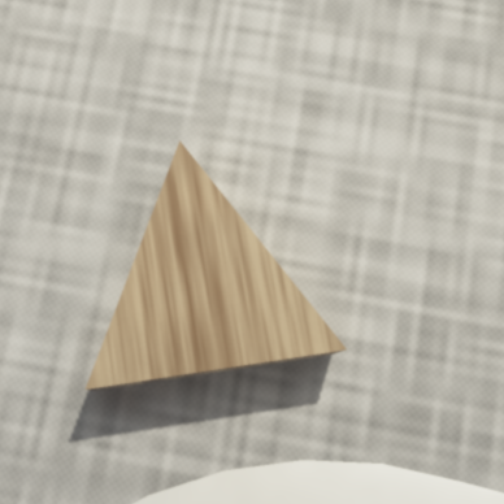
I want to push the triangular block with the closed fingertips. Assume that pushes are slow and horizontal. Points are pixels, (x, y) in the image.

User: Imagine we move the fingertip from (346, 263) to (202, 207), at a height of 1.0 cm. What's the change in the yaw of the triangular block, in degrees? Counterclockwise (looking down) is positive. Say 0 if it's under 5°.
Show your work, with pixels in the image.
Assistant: In the image, it goes mostly left.
The center of mass is at (202, 294).
The push's line passes above the center of mass.
Pushing left, above the center of mass, turns it counterclockwise.
Answer: 20
